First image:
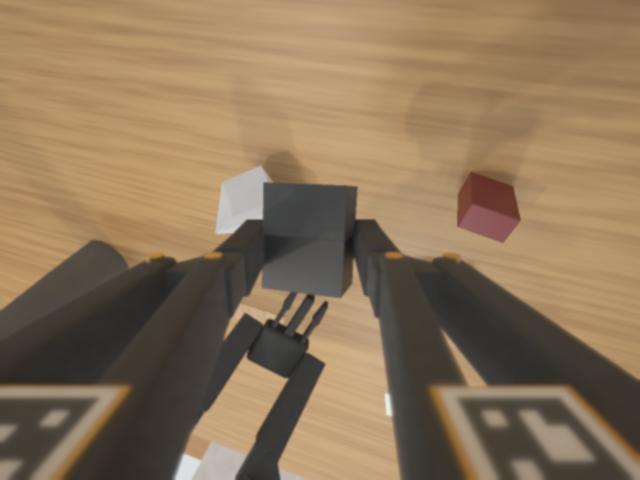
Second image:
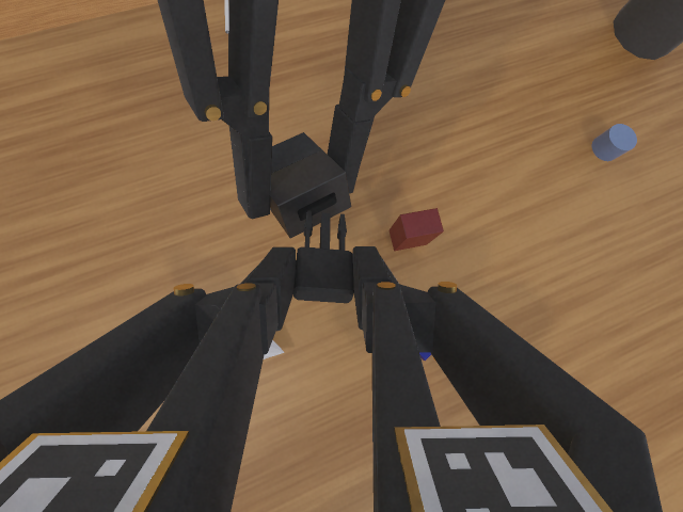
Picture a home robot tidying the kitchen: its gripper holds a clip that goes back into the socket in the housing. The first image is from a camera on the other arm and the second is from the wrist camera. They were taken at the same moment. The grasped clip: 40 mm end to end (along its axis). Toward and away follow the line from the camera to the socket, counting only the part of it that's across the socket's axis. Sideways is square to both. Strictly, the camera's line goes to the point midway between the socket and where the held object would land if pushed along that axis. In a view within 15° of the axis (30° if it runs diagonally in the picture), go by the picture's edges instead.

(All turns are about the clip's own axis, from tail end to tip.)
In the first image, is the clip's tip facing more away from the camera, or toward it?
Toward

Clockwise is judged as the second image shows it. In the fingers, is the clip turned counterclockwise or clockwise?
Clockwise

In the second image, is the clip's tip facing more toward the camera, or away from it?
Away

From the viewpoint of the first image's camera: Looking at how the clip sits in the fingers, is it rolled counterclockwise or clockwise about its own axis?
Counterclockwise
